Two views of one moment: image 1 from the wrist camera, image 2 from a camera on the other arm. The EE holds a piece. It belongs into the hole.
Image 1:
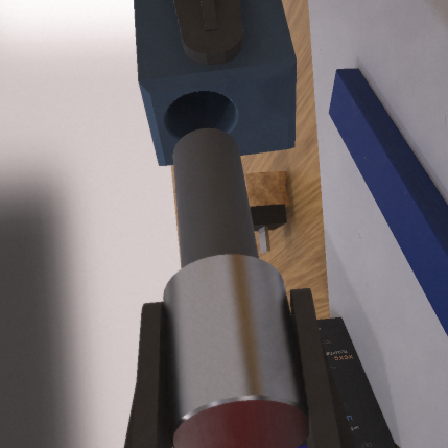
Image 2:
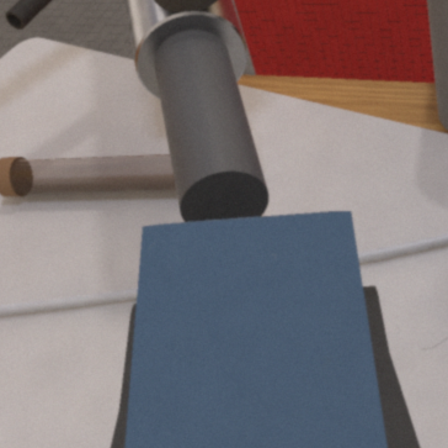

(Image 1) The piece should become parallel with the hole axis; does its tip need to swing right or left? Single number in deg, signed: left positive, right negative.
0.0

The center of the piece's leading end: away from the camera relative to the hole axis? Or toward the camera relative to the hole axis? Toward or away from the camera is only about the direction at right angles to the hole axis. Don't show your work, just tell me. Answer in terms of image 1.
toward

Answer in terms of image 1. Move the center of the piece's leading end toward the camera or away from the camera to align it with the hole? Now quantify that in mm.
away, 1.9 mm

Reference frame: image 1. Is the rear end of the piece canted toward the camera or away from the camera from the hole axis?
toward

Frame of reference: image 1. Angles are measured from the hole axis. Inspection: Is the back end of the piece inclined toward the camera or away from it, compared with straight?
The back end is inclined 9.0° toward the camera.

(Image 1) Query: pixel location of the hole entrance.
(201, 118)

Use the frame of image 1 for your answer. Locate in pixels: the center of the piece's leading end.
(206, 155)

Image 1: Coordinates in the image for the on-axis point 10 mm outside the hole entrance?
(205, 147)

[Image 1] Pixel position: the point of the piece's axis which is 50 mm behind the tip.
(227, 319)

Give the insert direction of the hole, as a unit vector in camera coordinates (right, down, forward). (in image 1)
[-0.11, -0.82, 0.56]

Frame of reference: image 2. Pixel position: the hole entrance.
(236, 264)

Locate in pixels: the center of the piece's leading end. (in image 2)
(224, 204)

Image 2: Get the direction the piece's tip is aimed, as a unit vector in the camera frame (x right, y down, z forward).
[0.20, 0.73, -0.65]

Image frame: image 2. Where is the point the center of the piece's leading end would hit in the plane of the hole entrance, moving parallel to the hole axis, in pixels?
(225, 265)

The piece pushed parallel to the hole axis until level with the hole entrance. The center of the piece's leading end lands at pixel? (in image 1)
(201, 113)
